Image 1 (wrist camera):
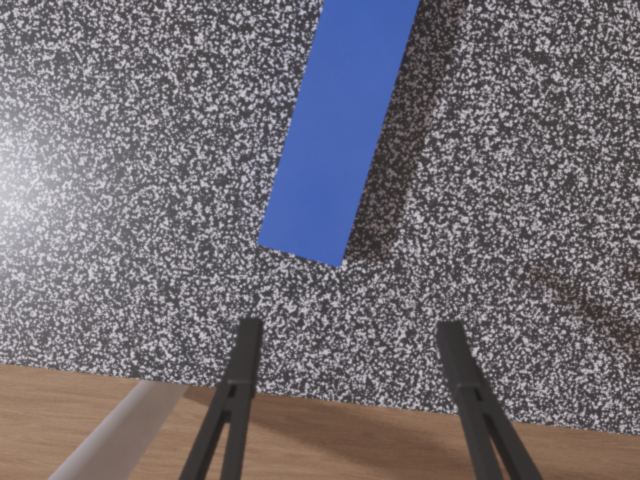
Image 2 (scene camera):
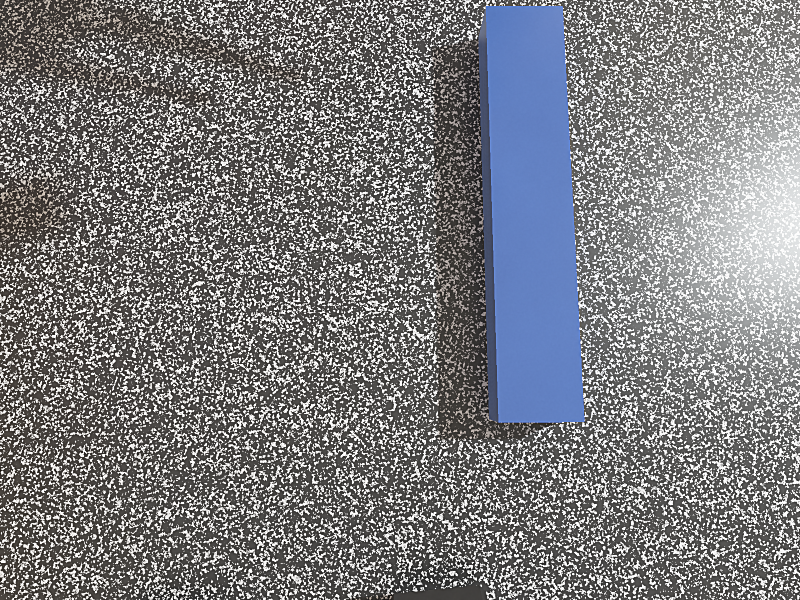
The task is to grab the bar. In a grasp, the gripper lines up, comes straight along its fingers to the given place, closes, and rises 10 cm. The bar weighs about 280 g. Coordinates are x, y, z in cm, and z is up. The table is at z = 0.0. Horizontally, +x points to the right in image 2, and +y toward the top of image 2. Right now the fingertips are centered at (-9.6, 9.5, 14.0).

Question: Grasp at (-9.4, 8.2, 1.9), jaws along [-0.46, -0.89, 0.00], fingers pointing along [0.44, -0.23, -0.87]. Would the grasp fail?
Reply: Yes.
